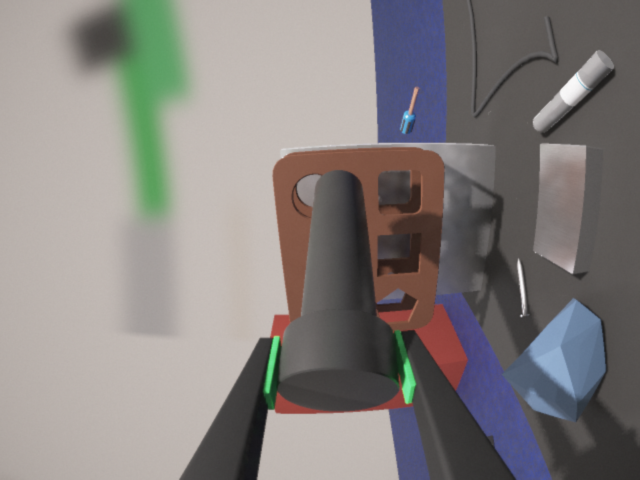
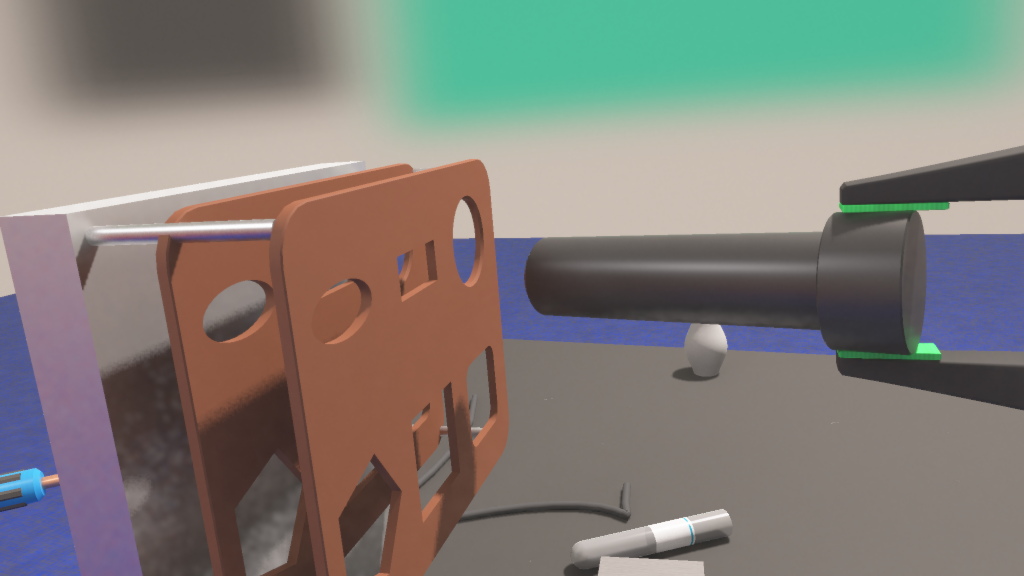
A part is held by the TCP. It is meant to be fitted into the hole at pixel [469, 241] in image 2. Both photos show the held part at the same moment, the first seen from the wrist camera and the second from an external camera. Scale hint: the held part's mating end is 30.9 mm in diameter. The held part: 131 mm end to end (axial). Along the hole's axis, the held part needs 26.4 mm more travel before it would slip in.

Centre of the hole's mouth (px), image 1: (315, 197)
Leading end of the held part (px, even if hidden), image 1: (338, 189)
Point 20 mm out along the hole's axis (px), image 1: (314, 203)
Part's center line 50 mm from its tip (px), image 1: (339, 240)
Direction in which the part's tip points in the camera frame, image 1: [0.05, -0.65, 0.76]
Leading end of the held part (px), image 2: (543, 276)
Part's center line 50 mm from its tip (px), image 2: (659, 278)
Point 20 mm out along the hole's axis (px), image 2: (518, 240)
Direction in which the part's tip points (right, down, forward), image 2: [-0.80, -0.02, 0.60]
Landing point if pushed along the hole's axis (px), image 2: (480, 277)
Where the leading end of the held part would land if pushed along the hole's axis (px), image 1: (337, 182)
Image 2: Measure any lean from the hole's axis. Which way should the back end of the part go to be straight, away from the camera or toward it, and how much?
Away from the camera, 20 degrees.
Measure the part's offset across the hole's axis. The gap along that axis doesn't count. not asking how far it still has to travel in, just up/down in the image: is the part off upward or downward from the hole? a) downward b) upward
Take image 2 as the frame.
a
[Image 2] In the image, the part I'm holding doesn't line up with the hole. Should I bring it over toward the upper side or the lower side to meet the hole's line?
upper
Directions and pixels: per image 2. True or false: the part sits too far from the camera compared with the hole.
True
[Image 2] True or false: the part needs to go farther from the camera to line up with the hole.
False
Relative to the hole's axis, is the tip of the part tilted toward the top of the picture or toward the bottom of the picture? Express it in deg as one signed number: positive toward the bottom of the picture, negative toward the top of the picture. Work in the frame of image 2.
-1
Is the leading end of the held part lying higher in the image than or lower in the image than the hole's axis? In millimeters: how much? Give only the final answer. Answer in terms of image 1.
Higher, 11.1 mm
